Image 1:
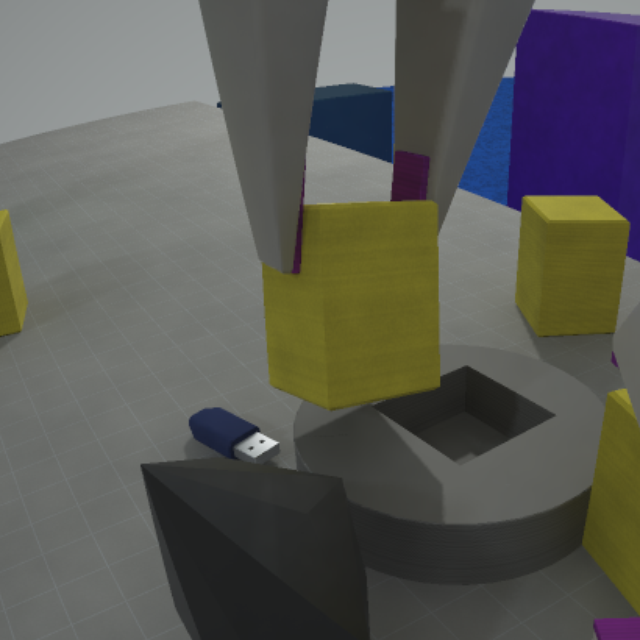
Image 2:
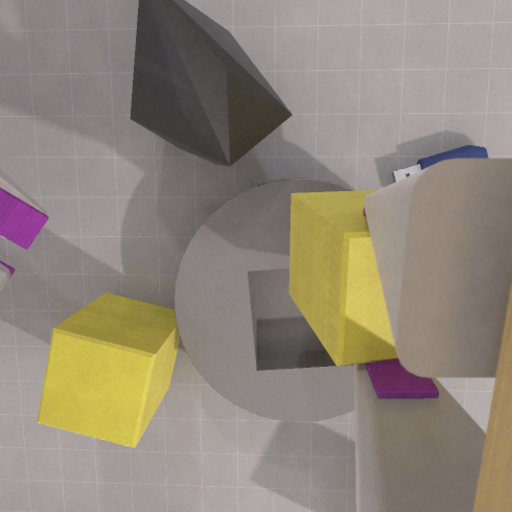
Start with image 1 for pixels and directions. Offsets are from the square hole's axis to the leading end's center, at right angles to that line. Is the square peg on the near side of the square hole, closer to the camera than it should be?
Yes
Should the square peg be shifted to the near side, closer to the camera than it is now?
No
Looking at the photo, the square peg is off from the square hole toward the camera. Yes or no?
Yes
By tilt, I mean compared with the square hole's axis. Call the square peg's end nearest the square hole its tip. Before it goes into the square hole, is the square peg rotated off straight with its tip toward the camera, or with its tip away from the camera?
It's rotated with its tip toward the camera.
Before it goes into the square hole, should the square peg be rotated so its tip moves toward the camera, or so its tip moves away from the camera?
It should be rotated so its tip moves away from the camera.
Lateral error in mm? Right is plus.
-36 mm
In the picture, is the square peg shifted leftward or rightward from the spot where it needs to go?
It's shifted leftward.
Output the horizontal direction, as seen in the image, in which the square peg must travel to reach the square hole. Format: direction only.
right
